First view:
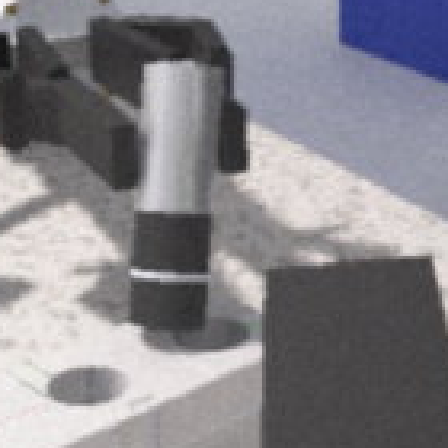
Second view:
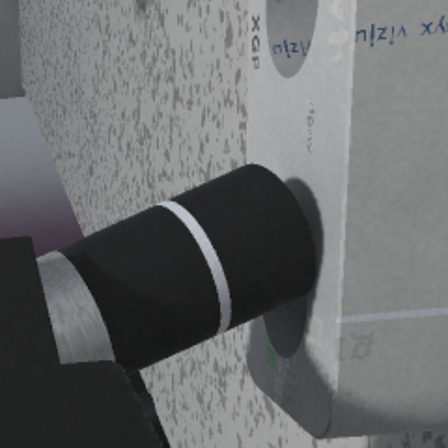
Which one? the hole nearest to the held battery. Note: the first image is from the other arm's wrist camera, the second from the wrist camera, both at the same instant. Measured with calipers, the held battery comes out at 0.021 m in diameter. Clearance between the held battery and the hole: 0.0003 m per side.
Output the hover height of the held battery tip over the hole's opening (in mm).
3.6 mm
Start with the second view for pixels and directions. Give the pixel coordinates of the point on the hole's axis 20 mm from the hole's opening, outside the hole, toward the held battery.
[151, 301]
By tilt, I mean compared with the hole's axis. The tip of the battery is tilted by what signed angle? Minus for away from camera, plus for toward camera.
-9°
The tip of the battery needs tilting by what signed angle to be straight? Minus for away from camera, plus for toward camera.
+9°
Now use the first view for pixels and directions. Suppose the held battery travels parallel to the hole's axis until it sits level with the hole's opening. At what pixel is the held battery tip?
[167, 337]
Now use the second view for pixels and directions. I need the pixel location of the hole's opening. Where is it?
[282, 289]
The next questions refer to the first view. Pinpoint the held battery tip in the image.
[166, 326]
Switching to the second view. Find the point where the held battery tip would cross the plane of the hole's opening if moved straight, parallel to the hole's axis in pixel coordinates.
[299, 228]
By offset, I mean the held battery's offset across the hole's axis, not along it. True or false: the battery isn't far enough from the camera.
True
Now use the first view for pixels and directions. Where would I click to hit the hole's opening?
[211, 333]
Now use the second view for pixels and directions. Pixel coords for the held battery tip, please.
[273, 230]
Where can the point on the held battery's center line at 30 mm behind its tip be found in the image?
[87, 314]
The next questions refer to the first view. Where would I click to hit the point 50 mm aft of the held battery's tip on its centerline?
[178, 140]
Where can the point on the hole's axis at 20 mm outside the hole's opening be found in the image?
[209, 266]
